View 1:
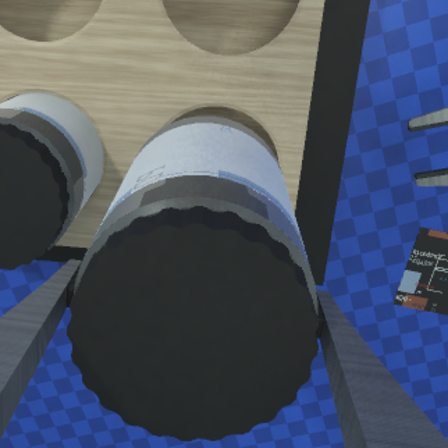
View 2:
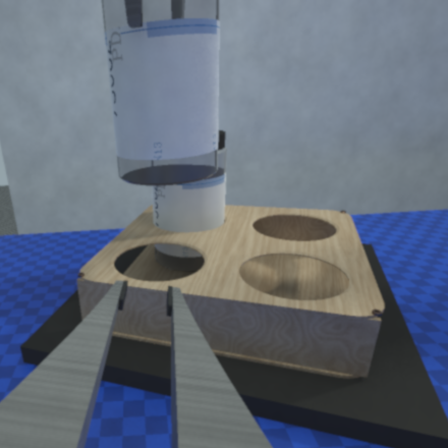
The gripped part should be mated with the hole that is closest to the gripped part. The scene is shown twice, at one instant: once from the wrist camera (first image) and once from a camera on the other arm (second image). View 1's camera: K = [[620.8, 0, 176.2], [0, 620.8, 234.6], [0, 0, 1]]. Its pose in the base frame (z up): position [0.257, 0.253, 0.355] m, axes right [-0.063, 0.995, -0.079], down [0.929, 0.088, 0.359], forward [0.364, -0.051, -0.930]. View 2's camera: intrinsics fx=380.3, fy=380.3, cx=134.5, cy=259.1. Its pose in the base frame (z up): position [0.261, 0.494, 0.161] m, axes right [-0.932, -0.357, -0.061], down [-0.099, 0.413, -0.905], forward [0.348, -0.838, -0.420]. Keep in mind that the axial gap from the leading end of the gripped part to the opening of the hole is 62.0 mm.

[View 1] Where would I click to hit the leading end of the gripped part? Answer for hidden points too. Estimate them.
x=205, y=192
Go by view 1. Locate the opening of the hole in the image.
x=214, y=171
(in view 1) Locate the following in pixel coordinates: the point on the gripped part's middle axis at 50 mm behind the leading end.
x=201, y=237
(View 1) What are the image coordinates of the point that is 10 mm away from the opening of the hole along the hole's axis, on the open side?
x=213, y=176
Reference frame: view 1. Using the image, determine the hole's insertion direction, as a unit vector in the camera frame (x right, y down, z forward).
[0.08, -0.36, 0.93]
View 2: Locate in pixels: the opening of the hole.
x=158, y=258
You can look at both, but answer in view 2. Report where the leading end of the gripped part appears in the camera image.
x=167, y=173
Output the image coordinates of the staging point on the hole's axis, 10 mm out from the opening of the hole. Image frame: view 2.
x=158, y=246
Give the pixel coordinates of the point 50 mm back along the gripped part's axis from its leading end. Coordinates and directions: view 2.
x=163, y=92
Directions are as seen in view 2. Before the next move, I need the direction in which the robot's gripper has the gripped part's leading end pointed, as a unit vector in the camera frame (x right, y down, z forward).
[0.08, 0.90, 0.42]
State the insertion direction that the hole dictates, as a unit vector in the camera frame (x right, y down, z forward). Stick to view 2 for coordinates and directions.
[0.06, 0.91, 0.42]
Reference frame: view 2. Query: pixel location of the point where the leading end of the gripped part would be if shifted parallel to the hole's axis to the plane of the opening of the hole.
x=169, y=258
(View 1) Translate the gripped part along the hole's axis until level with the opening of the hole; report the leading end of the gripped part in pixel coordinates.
x=209, y=156
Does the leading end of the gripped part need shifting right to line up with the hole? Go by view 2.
no
